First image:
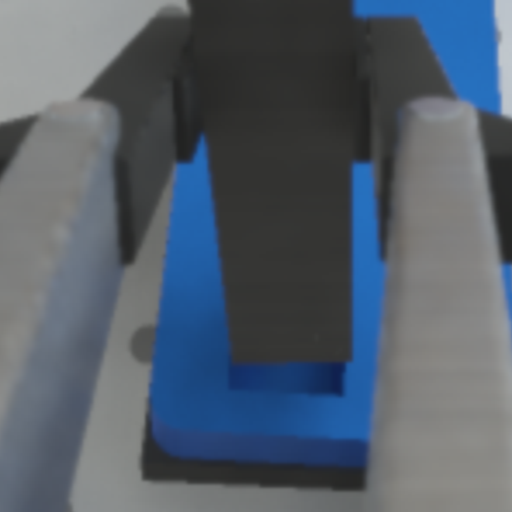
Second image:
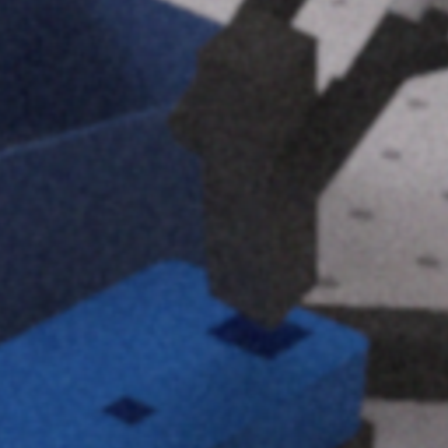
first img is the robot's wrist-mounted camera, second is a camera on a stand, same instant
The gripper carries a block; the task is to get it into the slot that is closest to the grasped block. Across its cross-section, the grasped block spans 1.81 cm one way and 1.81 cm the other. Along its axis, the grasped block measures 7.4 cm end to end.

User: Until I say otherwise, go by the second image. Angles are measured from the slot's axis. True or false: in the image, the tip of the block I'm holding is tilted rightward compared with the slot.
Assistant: True
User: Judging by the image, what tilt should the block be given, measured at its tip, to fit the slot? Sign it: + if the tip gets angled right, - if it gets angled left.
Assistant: -3°
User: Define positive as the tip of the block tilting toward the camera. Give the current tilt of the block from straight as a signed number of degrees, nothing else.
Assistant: -20
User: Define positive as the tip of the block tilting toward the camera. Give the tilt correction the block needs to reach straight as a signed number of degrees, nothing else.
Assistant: 20
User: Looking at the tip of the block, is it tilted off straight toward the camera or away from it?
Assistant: Away
